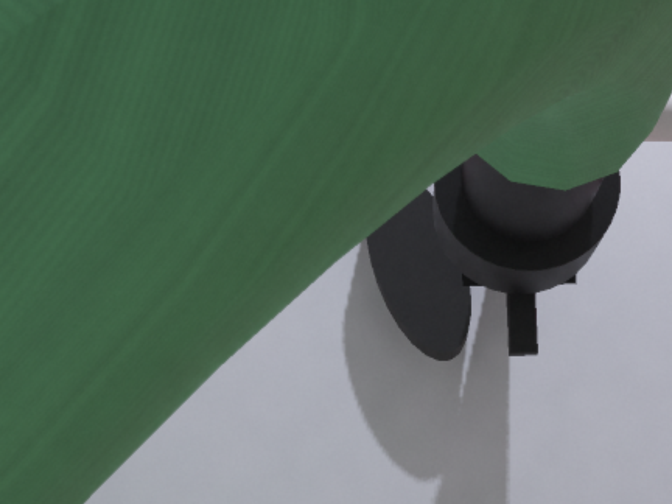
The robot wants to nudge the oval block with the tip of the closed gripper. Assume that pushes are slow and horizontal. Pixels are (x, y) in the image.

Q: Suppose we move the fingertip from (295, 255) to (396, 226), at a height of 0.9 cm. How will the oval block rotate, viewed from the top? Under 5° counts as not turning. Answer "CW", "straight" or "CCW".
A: CW

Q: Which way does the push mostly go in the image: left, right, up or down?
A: right
